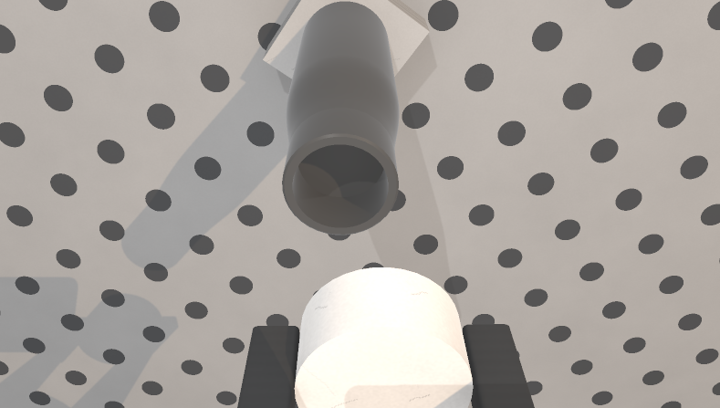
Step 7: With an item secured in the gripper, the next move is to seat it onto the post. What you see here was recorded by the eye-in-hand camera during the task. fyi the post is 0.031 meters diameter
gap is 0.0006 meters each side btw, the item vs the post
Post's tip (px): x=340, y=187
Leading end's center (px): x=380, y=329
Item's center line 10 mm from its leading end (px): x=381, y=362
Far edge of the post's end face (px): x=341, y=234
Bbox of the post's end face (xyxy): [284, 136, 396, 234]
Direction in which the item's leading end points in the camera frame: [0.00, -0.54, 0.84]
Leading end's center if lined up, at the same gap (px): x=337, y=276
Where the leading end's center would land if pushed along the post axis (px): x=374, y=235
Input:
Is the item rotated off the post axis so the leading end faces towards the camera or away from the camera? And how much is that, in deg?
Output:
0°
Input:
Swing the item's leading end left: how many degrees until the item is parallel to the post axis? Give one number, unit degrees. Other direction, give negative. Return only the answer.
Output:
0
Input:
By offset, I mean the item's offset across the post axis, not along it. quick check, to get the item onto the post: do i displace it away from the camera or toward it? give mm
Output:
toward the camera, 15.3 mm
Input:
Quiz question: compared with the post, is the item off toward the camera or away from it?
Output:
Away from it
